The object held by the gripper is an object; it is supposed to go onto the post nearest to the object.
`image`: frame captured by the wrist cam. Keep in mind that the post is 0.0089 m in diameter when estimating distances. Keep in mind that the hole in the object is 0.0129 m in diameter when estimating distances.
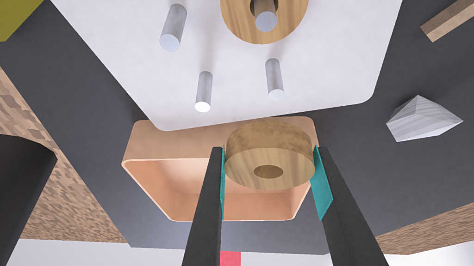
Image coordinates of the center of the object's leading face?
[268, 146]
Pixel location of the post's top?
[276, 95]
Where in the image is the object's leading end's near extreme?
[264, 120]
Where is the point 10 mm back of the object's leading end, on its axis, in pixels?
[268, 165]
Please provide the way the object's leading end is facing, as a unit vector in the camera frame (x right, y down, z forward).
[0.08, -0.80, 0.59]
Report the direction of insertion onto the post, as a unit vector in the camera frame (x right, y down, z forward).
[0.00, -0.81, 0.59]
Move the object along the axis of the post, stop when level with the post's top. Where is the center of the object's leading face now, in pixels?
[263, 94]
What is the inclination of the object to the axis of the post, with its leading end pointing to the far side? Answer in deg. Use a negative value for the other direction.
1
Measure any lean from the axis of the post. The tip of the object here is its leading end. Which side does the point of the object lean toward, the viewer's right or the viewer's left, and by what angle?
The viewer's right, 4°
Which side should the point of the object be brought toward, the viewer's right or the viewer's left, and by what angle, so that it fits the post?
The viewer's left, 4°
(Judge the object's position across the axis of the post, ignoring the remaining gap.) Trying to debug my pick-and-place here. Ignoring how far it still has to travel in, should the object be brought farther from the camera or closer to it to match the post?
Farther
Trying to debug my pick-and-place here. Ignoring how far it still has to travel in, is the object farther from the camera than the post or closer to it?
Closer
